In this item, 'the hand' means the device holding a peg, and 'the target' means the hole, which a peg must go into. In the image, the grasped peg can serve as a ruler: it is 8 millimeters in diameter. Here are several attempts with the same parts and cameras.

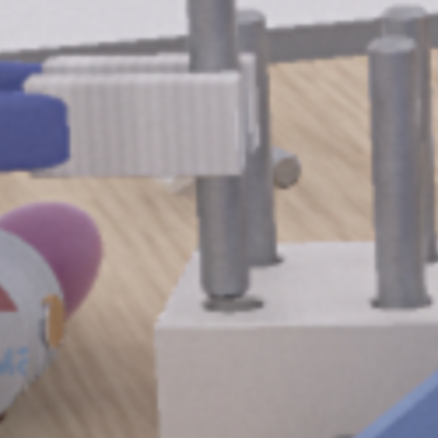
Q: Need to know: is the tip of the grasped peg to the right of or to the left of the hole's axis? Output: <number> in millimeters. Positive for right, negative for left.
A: -1.3

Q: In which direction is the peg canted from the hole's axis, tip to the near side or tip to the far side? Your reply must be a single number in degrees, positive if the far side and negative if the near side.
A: 0

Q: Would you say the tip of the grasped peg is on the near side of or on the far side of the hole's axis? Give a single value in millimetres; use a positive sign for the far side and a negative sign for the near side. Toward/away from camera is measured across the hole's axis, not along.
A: +0.9
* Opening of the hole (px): [234, 303]
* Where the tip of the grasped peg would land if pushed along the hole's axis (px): [226, 302]
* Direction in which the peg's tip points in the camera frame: [0.05, 0.97, 0.22]

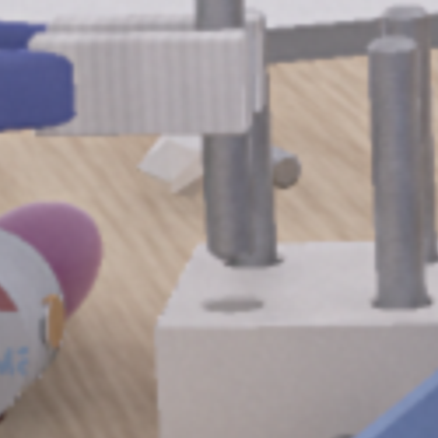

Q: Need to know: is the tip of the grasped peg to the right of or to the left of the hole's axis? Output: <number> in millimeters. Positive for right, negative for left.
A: 0.0

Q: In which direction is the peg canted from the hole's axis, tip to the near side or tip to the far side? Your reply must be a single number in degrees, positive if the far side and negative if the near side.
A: 0

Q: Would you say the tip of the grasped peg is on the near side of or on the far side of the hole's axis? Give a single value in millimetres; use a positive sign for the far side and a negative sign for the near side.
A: 0.0
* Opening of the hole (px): [234, 303]
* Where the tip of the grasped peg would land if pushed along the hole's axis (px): [234, 303]
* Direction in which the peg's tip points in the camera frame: [0.05, 0.97, 0.22]

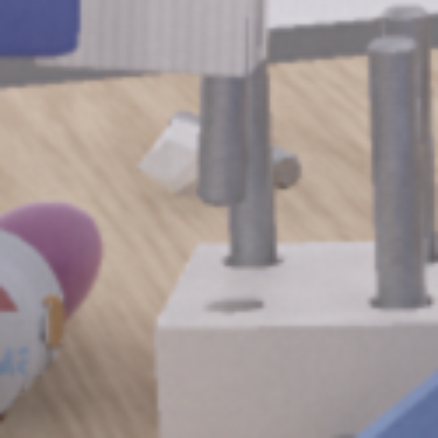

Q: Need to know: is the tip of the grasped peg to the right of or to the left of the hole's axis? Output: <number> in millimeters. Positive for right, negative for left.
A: -1.2

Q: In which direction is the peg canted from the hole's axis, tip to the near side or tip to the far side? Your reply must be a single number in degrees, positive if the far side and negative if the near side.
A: -3

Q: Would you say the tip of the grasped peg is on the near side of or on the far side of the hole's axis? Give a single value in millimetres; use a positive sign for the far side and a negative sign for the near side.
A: +1.9
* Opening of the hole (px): [234, 303]
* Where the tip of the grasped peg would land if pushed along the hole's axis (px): [226, 300]
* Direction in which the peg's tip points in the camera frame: [-0.03, 0.98, 0.17]

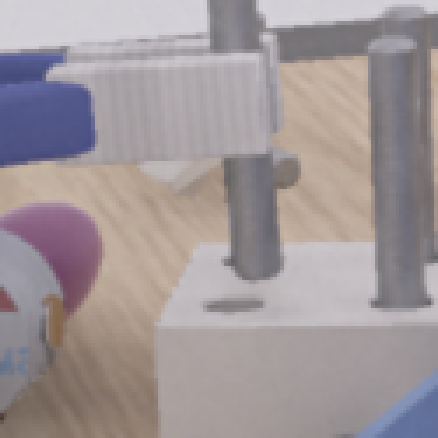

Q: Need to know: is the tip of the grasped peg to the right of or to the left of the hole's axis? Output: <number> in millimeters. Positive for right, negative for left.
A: +4.2

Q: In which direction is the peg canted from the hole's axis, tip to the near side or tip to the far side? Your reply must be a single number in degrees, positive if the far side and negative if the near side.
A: -1

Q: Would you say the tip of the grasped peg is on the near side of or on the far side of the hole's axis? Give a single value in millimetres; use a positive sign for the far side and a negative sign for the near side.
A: -0.5
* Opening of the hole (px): [234, 303]
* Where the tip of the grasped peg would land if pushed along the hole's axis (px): [260, 302]
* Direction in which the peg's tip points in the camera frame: [0.10, 0.97, 0.20]

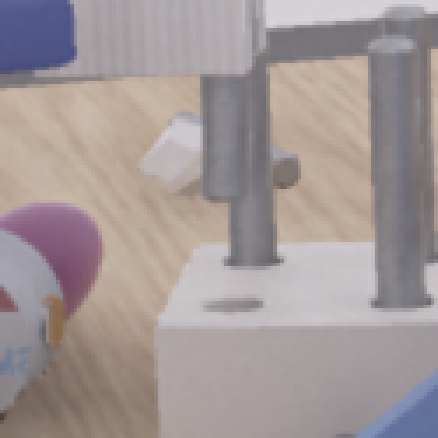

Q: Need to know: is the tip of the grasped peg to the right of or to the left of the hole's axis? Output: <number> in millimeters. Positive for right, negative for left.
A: -0.3

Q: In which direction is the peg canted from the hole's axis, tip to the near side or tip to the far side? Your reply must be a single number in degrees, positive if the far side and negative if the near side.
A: -8

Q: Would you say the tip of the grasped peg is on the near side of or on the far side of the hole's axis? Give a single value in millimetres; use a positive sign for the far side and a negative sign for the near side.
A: -4.3
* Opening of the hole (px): [234, 303]
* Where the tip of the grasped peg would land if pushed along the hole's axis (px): [232, 310]
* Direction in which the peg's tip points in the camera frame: [0.02, 1.00, 0.09]

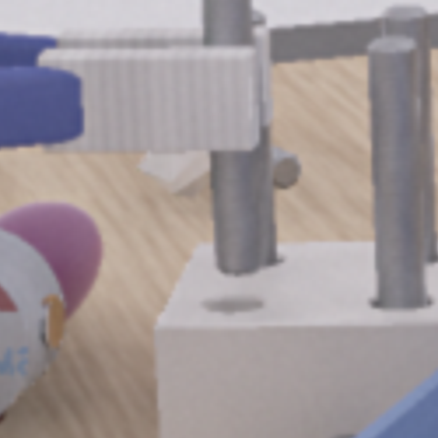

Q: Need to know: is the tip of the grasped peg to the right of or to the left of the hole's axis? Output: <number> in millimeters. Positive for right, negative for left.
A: +1.3

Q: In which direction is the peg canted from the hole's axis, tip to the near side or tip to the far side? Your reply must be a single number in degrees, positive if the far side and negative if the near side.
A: -2

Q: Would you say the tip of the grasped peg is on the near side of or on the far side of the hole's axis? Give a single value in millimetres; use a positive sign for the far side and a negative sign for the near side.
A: -0.9
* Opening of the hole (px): [234, 303]
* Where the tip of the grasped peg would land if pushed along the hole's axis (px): [242, 304]
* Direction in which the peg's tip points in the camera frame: [0.05, 0.98, 0.18]

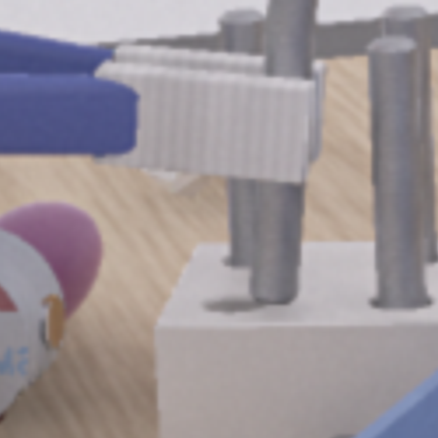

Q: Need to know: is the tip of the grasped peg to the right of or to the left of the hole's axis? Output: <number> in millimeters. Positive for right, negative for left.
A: +6.2

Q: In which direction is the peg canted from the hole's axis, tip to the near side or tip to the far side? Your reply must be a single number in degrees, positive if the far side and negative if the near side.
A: +1

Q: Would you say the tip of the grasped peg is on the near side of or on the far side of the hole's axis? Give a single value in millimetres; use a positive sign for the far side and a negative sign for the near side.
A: -0.9
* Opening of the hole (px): [234, 303]
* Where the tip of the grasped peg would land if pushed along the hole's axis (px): [273, 302]
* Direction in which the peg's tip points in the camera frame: [-0.06, 0.97, 0.23]

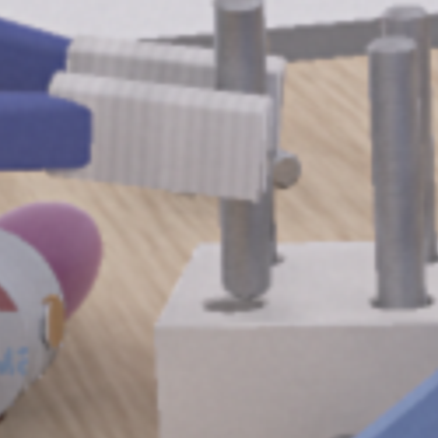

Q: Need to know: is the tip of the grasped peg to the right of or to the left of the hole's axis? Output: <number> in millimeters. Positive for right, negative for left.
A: +2.1

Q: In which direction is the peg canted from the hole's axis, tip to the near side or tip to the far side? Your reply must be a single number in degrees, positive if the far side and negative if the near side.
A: +17

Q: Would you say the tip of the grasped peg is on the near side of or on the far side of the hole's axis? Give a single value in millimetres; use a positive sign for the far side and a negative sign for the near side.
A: -0.3
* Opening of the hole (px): [234, 303]
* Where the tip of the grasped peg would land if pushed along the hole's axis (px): [247, 303]
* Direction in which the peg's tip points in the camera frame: [0.03, 0.87, 0.49]
